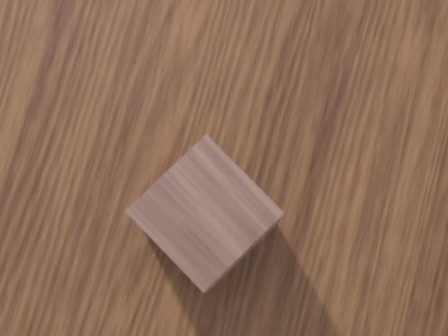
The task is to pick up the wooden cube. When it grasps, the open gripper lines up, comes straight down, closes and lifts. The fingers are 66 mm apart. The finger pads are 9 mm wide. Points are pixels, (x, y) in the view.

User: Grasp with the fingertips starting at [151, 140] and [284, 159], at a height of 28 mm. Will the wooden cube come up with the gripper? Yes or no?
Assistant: No
